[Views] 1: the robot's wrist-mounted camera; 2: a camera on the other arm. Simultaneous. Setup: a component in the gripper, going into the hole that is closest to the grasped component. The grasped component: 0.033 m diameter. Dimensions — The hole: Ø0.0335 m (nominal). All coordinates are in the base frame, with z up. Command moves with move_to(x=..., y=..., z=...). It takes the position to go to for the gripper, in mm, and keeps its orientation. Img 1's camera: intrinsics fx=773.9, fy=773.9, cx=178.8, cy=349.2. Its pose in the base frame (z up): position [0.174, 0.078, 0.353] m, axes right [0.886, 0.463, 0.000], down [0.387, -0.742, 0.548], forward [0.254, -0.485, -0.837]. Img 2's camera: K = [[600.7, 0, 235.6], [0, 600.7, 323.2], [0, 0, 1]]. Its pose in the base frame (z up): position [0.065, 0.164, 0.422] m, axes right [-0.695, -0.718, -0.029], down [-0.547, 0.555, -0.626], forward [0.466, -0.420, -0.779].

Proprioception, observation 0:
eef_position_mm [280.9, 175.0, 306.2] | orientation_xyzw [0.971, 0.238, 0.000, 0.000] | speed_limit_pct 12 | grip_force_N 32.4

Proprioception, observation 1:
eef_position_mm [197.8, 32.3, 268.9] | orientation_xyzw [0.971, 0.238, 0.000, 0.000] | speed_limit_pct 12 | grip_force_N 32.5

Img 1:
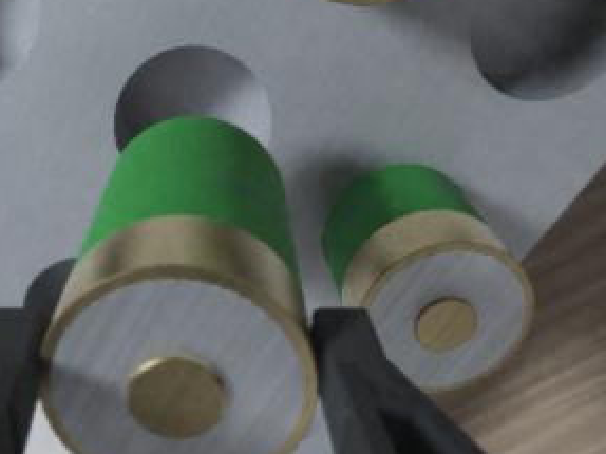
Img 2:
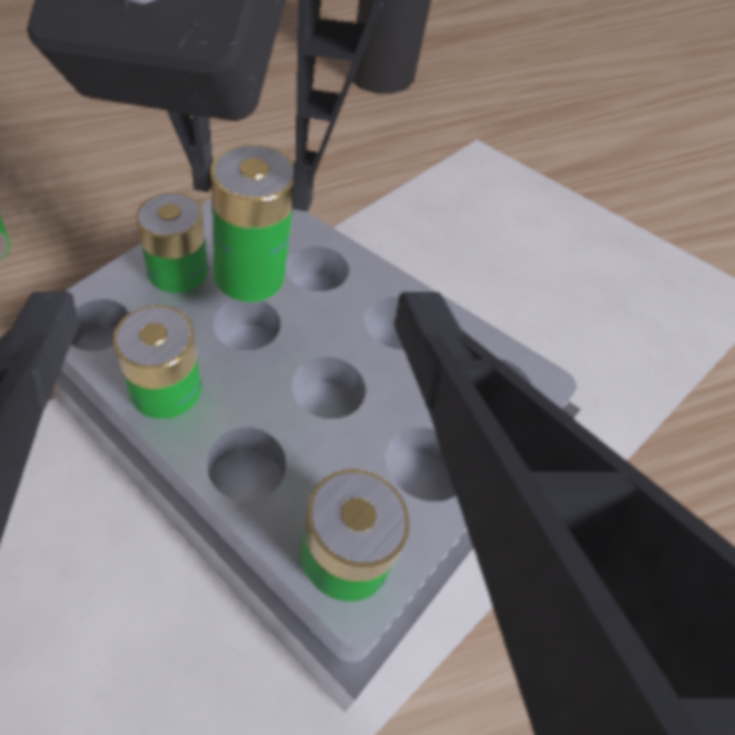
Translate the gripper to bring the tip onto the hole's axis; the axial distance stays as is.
move_to(x=195.2, y=36.8, z=268.9)

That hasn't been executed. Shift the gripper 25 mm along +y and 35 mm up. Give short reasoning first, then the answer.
Now at [197.8, 32.3, 268.9]
Move by [0.0, 25.0, 35.0]
x: 197.8 + 0.0 = 197.8
y: 32.3 + 25.0 = 57.3
z: 268.9 + 35.0 = 303.9
Answer: move_to(x=197.8, y=57.3, z=303.9)
